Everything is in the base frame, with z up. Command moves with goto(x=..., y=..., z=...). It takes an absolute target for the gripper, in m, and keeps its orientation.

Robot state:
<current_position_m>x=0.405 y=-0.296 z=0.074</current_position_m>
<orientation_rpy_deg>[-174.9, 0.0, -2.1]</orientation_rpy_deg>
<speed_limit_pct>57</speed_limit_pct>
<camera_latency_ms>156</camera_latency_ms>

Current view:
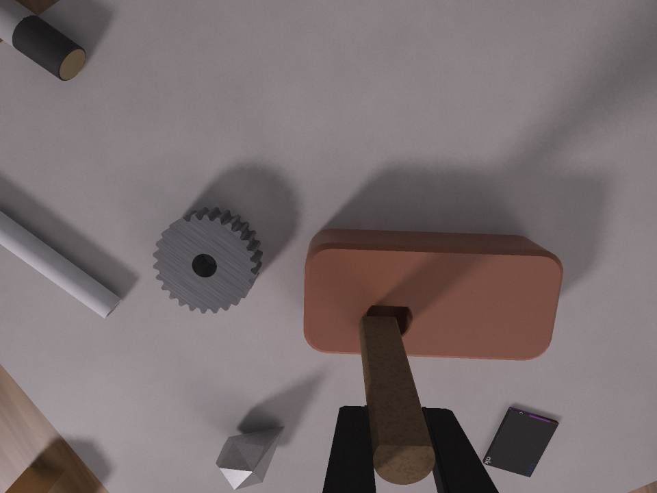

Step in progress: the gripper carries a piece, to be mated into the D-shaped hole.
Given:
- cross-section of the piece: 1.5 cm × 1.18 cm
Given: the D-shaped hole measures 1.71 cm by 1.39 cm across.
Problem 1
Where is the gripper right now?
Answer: x=0.405 y=-0.296 z=0.074
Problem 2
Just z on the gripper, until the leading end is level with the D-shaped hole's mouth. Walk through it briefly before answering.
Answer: Now at x=0.405 y=-0.296 z=0.074
Move by x=0.000 y=0.000 z=-0.001
x: 0.405 + 0.000 = 0.405
y: -0.296 + 0.000 = -0.296
z: 0.074 - 0.001 = 0.073
Final answer: goto(x=0.405, y=-0.296, z=0.073)
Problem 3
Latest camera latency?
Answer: 156 ms
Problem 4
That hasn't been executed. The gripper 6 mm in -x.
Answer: goto(x=0.399, y=-0.296, z=0.074)
